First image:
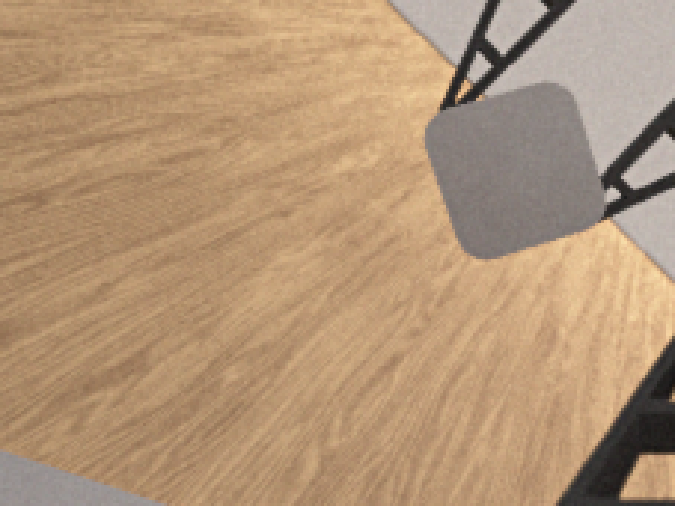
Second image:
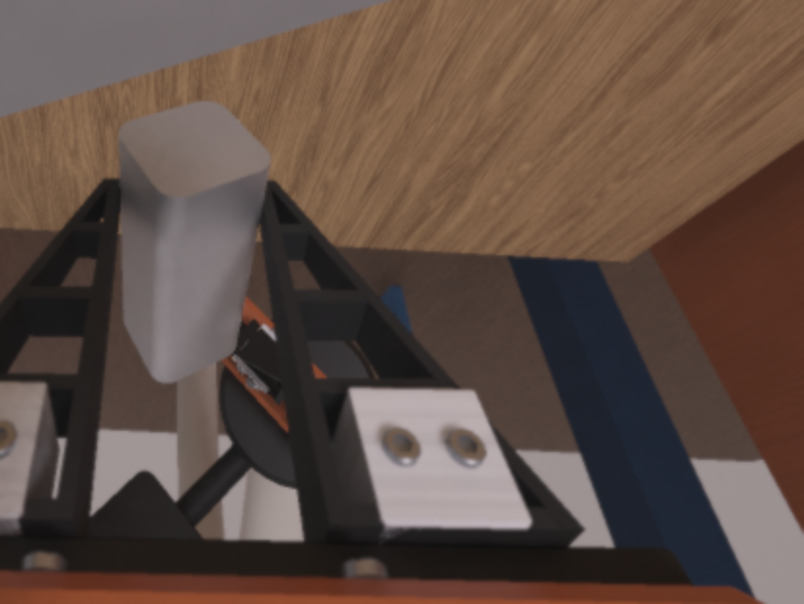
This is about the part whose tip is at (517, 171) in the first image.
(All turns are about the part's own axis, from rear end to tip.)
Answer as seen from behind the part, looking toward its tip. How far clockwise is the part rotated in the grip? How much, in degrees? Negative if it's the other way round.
-28
